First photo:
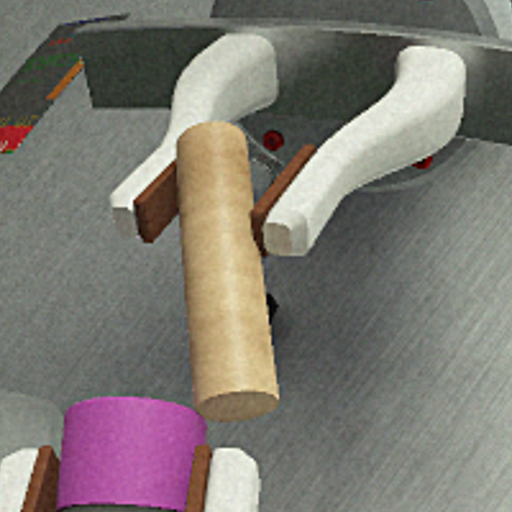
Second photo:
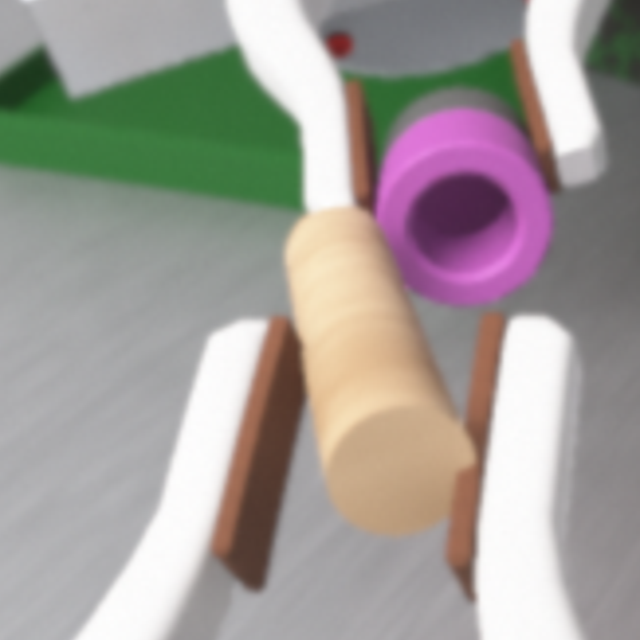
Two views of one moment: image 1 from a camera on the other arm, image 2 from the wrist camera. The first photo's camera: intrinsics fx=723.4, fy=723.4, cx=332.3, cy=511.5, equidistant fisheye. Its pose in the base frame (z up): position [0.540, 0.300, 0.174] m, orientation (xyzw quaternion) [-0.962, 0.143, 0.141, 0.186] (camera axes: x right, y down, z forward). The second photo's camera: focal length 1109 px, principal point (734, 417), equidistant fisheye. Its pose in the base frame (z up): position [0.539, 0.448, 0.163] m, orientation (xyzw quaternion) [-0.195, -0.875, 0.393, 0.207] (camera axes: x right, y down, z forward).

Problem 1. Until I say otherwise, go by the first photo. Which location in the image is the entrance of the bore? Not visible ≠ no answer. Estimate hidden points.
(135, 418)
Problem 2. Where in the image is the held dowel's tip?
(237, 407)
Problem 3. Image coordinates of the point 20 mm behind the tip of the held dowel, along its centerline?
(222, 271)
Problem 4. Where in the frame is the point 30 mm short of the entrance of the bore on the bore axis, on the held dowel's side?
(157, 221)
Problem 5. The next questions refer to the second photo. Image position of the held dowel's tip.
(337, 253)
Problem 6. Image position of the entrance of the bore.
(464, 227)
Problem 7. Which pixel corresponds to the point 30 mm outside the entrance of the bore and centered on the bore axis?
(479, 359)
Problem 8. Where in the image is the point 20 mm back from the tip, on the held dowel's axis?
(359, 334)
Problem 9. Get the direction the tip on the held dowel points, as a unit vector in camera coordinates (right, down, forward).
[-0.41, -0.48, 0.77]
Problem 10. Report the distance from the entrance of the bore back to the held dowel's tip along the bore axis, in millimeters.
1.0
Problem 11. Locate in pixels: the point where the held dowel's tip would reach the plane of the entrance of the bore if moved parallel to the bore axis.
(338, 250)
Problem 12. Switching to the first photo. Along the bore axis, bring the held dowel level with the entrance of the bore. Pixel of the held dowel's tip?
(236, 414)
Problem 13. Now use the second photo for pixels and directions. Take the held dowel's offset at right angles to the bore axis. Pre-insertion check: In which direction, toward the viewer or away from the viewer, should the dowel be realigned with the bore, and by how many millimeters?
Toward the viewer, 2.9 mm
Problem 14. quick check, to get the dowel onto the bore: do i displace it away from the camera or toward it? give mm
toward the camera, 2.9 mm
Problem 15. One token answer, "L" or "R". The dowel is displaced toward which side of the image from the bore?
L
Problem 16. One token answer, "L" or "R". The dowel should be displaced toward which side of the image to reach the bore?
R
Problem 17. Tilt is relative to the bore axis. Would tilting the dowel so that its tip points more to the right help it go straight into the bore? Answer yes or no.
yes
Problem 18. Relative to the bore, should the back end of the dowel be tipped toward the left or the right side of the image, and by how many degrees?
Toward the left side, 9 degrees
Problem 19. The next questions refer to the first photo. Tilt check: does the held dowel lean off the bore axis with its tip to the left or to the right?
Right
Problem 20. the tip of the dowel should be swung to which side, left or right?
left
